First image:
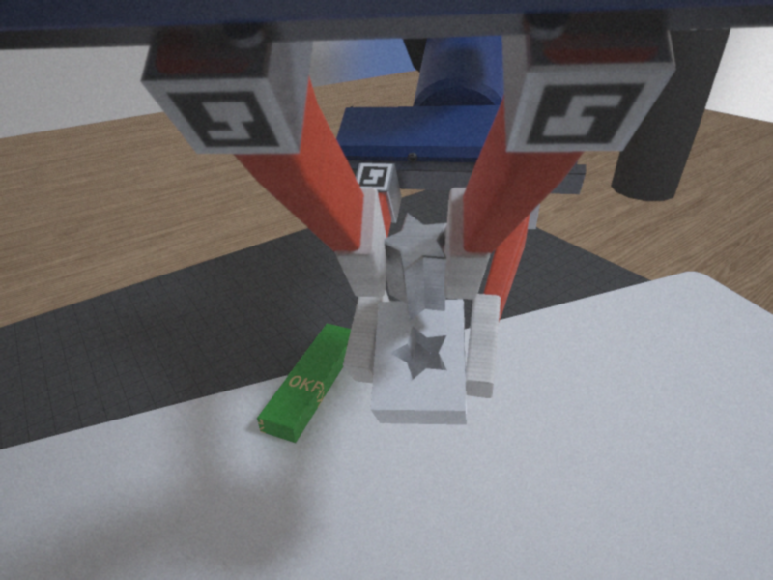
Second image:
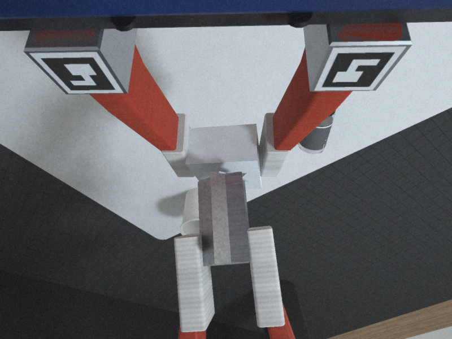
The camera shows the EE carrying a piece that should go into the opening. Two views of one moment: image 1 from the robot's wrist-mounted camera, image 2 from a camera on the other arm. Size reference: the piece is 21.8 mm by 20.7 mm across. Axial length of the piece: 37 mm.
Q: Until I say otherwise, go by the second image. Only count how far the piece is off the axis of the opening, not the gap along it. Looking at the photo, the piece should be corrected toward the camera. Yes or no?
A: No
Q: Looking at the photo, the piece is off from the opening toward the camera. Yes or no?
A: Yes
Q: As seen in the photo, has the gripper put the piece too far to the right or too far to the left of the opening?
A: It has put it too far to the left.
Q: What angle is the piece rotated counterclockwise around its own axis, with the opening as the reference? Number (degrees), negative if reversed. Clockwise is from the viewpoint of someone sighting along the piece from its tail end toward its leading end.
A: 0
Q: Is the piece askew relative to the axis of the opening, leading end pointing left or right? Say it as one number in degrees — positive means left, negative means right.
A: 5
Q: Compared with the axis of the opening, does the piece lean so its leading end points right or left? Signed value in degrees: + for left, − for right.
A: 5
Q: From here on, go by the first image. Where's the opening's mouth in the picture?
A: (421, 352)
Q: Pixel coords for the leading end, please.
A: (420, 295)
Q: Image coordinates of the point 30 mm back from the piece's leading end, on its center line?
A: (417, 251)
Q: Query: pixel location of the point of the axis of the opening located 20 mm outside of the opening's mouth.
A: (414, 329)
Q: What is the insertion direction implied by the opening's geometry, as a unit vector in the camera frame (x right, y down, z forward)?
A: [0.17, 0.50, 0.85]
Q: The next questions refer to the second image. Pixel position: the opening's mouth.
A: (229, 178)
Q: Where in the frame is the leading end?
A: (222, 177)
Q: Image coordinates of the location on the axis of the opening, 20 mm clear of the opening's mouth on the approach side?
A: (229, 216)
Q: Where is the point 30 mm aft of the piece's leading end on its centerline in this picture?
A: (227, 247)
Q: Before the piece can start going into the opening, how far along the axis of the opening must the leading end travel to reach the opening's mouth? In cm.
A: 0.68 cm
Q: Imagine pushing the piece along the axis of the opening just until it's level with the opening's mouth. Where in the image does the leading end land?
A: (222, 163)
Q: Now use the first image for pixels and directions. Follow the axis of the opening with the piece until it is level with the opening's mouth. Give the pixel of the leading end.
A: (422, 303)
